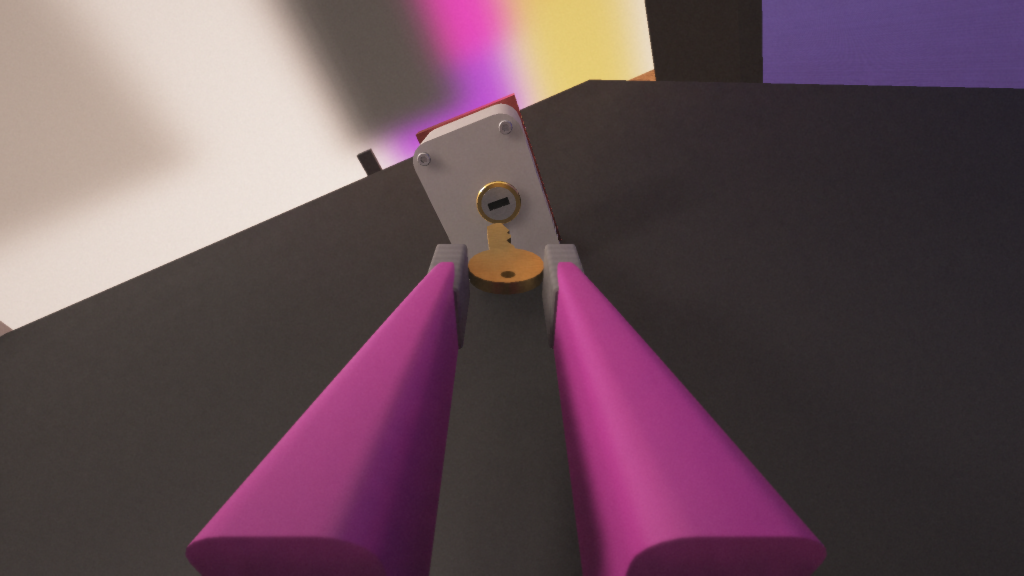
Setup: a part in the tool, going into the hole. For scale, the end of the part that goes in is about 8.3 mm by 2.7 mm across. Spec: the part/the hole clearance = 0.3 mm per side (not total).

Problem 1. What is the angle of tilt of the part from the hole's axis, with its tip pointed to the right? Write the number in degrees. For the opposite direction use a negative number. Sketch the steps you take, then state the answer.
Tip at [498, 226]
30 mm back along its center line: [504, 263]
If it were straight, that would be at [496, 268]
The difference has a component of 8.4 px to the right
At about 3.37 px/mm, that's 8.4 / 3.37 = 2.5 mm
Its rear end leans asin(2.5 / 30) = 5° that way, so its tip points to the left
So: -5
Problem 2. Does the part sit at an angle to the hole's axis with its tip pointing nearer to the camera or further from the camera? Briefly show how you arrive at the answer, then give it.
If it were straight, the part would be seen about 24° from end-on
It's seen about 22° from end-on
Its rear end leans 24 - 22 = 2° nearer to the camera, so its tip points further from the camera
So: Further
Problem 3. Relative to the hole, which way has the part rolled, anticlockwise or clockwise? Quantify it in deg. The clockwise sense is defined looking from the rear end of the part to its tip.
Clockwise, 20°
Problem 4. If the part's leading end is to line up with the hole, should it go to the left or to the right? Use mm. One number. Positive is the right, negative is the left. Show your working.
Tip at [498, 226], hole at [498, 203]
Gap along the axis ≈ 22.4 mm
Pushed straight in, it lands at [499, 204]
Its miss has a component of 0.4 px to the right
Scale that way ≈ 2.43 px/mm
Offset = 0.4 / 2.43 = 0.2 mm
So: -0.2
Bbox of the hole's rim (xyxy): [487, 196, 510, 211]
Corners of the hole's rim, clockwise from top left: [487, 203], [507, 196], [510, 203], [490, 211]
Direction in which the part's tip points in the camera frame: [-0.09, -0.49, 0.87]
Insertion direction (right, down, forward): [0.00, -0.54, 0.84]
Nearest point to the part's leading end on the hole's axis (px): [497, 226]
